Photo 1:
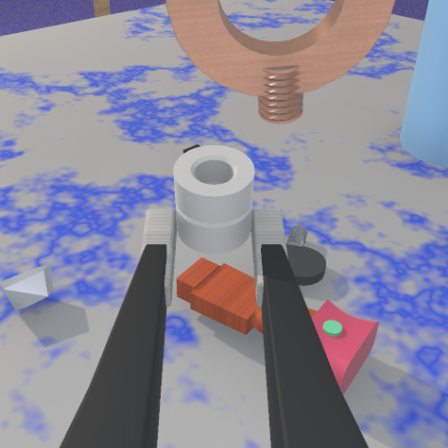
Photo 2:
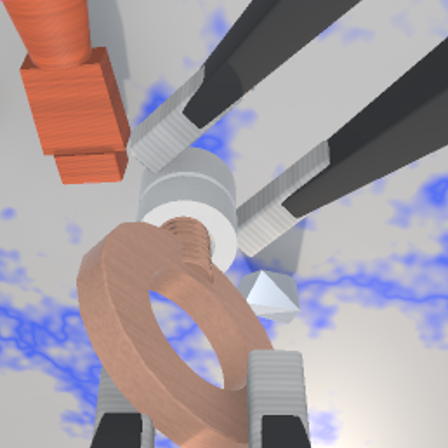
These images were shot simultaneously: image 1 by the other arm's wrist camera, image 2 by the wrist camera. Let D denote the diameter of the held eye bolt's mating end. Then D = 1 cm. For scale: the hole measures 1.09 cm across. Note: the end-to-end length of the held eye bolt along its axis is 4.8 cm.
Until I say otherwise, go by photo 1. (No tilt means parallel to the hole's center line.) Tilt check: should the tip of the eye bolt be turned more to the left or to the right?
left
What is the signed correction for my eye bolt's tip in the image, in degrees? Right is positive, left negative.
-5°
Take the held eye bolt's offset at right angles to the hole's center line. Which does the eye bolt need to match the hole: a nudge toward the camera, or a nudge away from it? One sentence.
It needs a nudge away from the camera.
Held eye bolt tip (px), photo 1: (280, 112)
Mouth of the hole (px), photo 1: (214, 169)
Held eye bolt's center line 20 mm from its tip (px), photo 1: (280, 24)
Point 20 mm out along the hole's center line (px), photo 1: (214, 106)
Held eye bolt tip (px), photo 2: (182, 237)
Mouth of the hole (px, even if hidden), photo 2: (185, 245)
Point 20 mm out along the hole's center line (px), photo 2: (182, 302)
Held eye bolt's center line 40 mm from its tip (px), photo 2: (191, 399)
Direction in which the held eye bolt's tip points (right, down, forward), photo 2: [-0.04, -0.72, 0.69]
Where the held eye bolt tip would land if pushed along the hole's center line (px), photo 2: (185, 158)
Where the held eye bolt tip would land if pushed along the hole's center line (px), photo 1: (271, 206)
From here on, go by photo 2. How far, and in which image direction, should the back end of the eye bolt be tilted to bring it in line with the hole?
4° to the left
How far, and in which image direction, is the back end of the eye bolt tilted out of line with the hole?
4° to the right
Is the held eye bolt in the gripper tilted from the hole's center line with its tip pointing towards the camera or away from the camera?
Towards
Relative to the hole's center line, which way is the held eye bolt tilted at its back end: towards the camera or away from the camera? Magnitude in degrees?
Away, 4°
